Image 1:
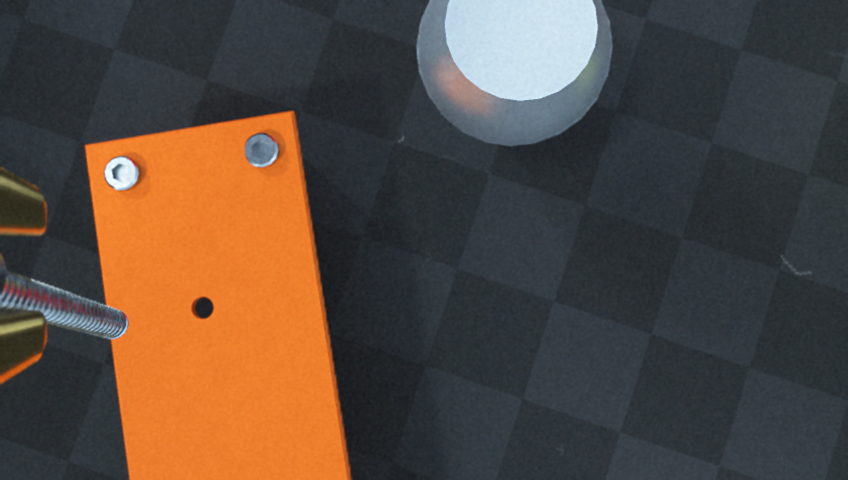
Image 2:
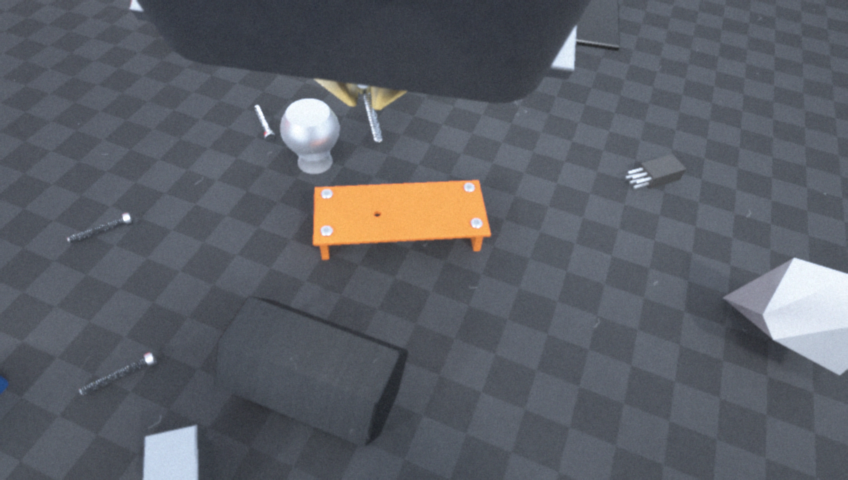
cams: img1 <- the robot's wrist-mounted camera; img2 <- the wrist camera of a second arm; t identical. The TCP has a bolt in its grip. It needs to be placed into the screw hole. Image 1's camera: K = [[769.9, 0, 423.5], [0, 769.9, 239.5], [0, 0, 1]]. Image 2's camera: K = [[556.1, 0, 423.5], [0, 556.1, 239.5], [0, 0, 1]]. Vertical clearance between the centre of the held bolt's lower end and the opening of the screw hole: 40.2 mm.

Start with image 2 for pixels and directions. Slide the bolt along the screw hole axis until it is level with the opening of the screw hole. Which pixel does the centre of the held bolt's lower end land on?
[380, 208]
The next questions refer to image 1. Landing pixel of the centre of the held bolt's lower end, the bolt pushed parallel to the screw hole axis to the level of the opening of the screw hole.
[225, 314]
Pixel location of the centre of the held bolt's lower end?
[114, 324]
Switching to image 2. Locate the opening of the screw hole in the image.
[377, 214]
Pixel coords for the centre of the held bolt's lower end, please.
[378, 139]
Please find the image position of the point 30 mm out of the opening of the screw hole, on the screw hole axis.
[375, 164]
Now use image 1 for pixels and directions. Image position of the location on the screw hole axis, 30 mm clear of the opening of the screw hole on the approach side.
[121, 312]
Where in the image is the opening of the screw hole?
[202, 307]
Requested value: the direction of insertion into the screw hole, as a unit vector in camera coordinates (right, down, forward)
[0.01, 0.07, 1.00]
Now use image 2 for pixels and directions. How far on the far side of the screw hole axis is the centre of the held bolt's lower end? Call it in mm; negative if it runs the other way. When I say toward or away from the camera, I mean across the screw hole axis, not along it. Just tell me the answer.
3.3
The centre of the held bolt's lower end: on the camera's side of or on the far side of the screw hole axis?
Far side
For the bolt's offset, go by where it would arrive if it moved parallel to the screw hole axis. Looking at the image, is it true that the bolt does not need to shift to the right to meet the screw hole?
Yes
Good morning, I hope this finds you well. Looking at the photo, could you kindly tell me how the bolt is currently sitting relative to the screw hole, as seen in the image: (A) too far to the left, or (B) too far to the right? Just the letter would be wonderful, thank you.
B
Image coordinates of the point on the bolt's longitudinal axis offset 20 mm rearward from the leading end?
[368, 97]
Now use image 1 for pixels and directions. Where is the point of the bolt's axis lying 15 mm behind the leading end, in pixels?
[33, 300]
